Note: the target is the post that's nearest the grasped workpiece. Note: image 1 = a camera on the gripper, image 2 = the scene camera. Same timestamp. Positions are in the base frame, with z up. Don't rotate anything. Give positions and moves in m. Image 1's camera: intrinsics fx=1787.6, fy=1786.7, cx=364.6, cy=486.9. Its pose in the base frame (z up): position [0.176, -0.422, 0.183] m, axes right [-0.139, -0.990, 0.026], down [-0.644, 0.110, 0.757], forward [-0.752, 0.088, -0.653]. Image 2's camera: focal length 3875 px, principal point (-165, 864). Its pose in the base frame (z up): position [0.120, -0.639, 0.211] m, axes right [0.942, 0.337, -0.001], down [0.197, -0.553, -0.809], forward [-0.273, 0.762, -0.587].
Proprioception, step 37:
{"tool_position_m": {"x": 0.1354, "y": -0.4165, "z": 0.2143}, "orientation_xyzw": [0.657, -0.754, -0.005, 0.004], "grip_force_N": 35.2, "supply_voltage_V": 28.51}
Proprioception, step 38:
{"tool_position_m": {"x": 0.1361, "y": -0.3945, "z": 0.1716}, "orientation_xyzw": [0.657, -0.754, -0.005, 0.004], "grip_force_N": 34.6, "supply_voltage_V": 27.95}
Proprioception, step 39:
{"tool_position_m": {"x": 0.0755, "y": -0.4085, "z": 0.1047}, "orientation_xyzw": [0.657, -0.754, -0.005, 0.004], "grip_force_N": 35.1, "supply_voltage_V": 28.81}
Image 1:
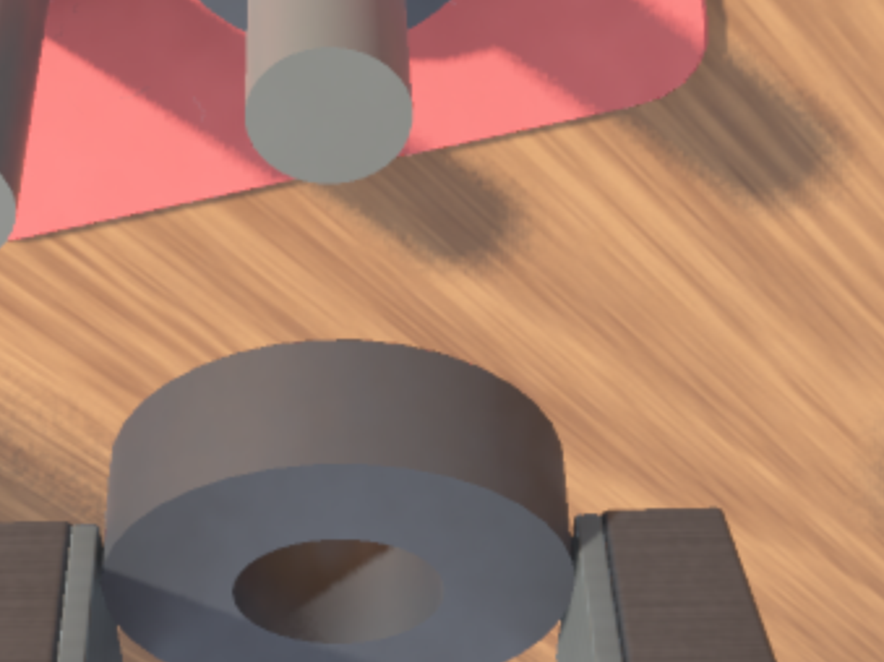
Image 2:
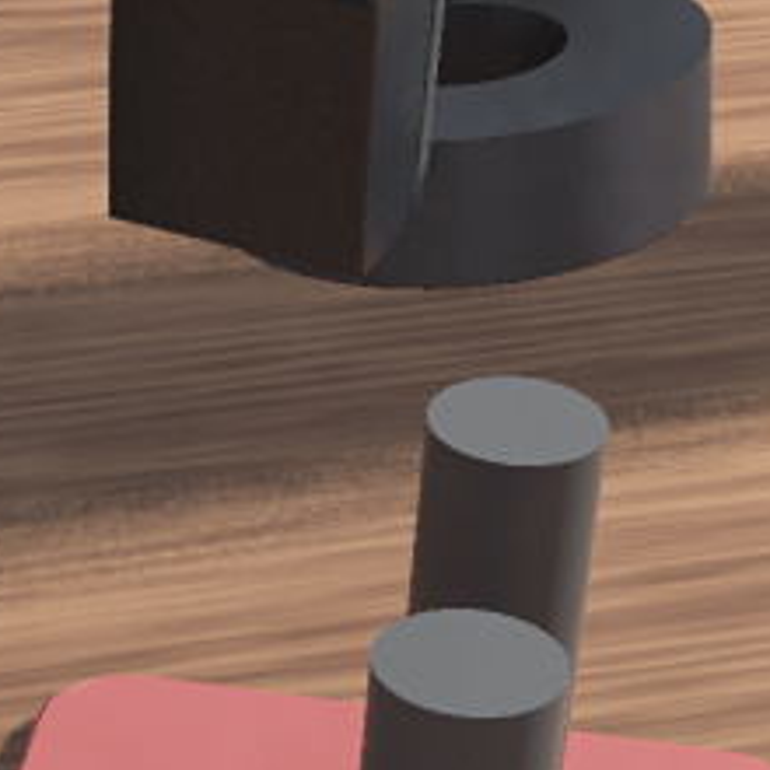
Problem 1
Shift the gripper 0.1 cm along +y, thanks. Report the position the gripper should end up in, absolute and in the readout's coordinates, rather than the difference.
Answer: {"x": 0.0755, "y": -0.4075, "z": 0.1047}

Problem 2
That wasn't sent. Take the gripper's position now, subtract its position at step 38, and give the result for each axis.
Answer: {"x": -0.0606, "y": -0.0140, "z": -0.0669}

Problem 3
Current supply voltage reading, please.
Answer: 28.81 V
